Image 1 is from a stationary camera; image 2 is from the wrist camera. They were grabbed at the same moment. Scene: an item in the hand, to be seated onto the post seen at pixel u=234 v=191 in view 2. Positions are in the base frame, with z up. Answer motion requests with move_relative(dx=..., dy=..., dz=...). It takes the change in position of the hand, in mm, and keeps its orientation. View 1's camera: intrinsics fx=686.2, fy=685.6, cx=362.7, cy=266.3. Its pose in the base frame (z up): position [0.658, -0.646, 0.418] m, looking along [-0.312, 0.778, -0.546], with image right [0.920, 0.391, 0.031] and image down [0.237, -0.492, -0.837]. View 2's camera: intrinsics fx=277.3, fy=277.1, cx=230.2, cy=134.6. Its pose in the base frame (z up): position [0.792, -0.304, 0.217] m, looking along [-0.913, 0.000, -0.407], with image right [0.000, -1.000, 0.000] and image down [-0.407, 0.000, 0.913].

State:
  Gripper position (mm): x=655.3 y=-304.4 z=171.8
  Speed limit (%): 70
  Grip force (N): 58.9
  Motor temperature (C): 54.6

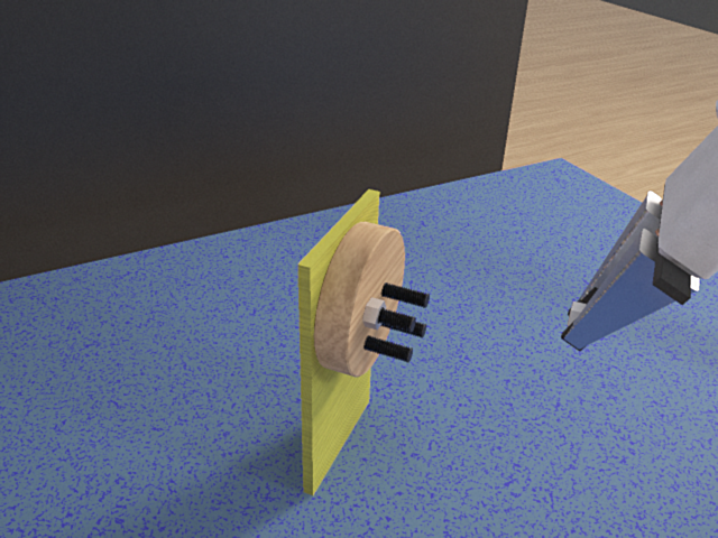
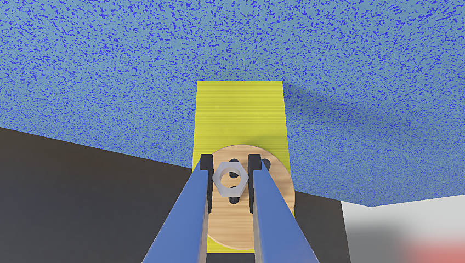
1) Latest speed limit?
70%

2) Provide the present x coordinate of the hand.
655.3 mm

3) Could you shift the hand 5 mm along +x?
move_relative(dx=5.0, dy=0.0, dz=0.0)
